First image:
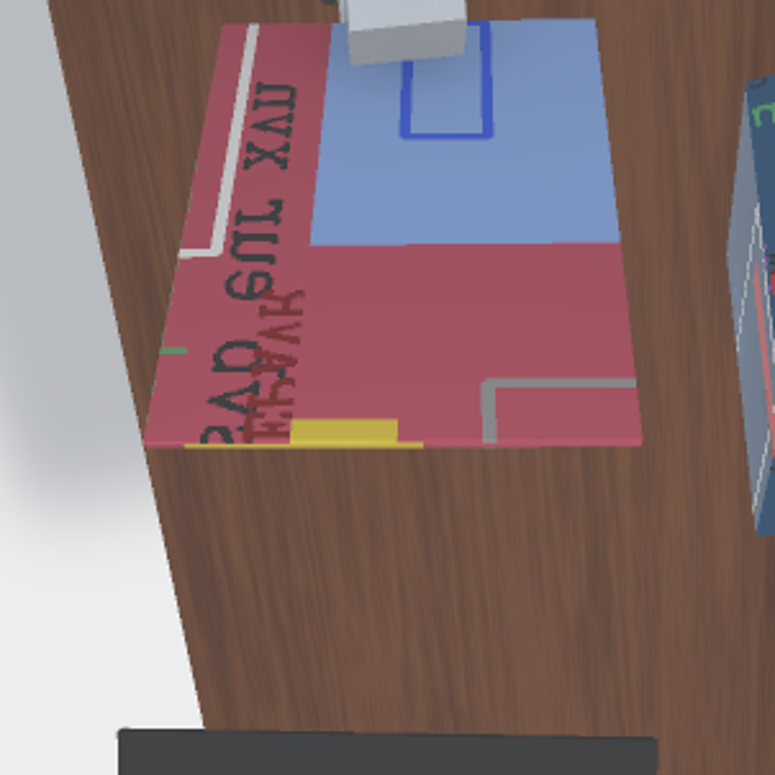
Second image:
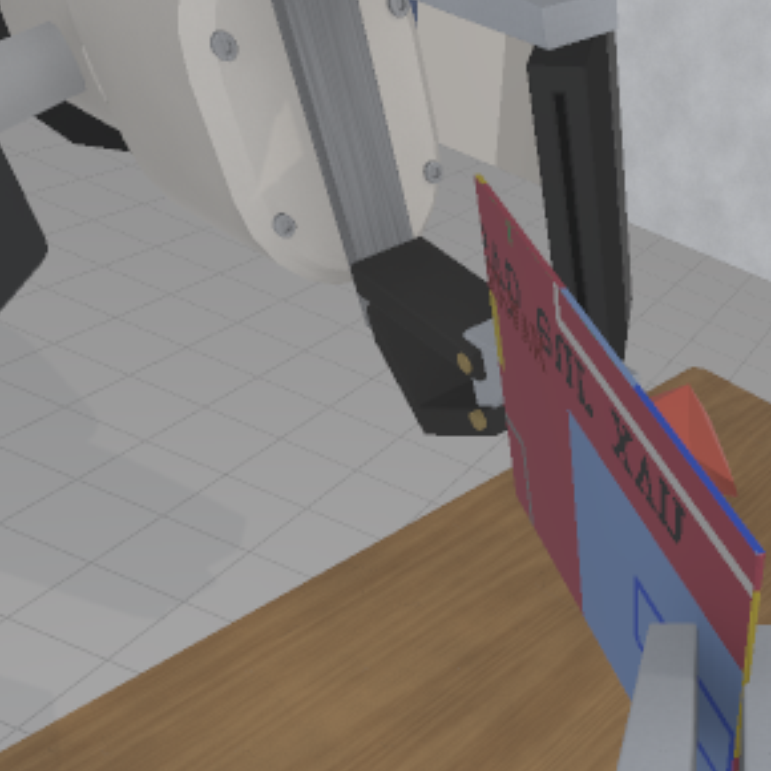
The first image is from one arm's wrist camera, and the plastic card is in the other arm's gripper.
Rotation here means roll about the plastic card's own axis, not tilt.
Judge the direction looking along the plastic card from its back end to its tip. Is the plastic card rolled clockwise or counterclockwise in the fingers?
clockwise
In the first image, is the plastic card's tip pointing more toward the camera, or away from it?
toward
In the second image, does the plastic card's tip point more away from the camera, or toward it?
away
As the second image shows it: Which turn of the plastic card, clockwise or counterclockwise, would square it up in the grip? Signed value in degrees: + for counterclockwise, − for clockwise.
3
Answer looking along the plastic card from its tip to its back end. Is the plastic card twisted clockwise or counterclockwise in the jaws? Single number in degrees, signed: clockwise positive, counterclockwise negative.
-3
